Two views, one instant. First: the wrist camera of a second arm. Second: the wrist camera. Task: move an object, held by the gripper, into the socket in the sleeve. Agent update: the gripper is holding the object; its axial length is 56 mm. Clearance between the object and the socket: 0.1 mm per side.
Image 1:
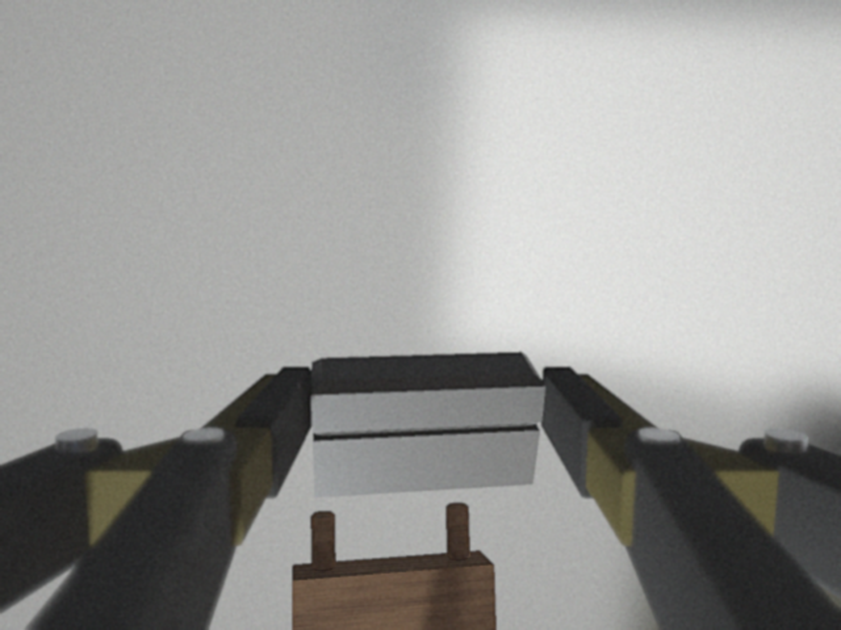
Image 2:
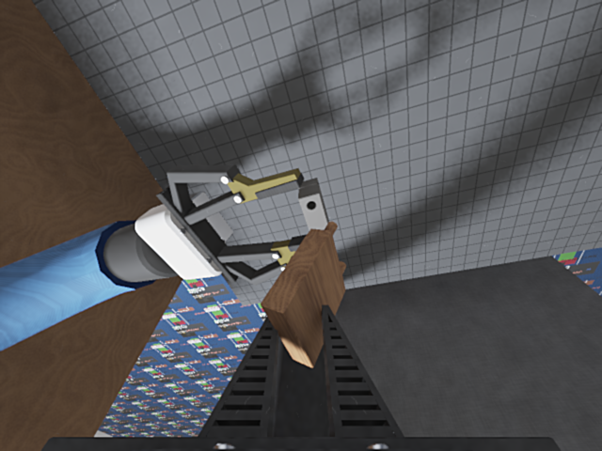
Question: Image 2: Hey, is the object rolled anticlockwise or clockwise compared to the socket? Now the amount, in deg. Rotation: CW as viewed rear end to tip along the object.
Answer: 2 deg clockwise
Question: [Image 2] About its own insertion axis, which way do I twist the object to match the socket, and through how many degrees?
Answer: Counterclockwise, through 2 degrees.
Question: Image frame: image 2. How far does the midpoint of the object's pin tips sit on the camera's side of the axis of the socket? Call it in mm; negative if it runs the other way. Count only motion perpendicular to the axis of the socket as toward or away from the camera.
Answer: -4
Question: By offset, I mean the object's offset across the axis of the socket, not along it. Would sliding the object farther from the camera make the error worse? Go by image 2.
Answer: Yes
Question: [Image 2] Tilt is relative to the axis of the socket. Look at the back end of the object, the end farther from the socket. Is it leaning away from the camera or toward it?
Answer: Away
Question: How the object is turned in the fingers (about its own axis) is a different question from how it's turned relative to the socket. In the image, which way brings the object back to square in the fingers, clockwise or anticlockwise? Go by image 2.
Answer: clockwise
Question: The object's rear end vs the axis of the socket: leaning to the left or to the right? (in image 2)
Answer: Left
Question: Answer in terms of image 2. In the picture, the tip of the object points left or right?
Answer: right
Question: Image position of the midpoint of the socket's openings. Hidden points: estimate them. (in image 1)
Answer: (421, 472)
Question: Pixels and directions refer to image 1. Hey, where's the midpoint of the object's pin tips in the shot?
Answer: (391, 508)
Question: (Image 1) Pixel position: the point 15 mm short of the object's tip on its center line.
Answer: (392, 578)
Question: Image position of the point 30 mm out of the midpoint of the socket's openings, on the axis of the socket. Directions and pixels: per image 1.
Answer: (415, 586)
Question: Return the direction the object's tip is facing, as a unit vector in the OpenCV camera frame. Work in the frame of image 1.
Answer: [-0.02, -1.00, 0.07]
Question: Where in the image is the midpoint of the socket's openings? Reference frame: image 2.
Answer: (318, 225)
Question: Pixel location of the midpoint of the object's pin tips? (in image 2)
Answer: (337, 245)
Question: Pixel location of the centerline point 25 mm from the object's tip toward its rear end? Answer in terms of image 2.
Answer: (319, 280)
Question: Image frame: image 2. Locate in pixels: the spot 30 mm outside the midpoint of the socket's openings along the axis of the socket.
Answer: (321, 260)
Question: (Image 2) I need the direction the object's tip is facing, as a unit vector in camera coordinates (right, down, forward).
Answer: [0.45, -0.62, 0.64]
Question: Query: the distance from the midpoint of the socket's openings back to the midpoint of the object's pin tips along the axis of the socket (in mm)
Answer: 16
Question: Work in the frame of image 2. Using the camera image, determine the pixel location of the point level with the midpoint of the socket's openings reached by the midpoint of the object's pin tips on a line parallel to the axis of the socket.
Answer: (334, 228)
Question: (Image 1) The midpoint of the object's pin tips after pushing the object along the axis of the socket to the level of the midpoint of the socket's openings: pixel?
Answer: (392, 446)
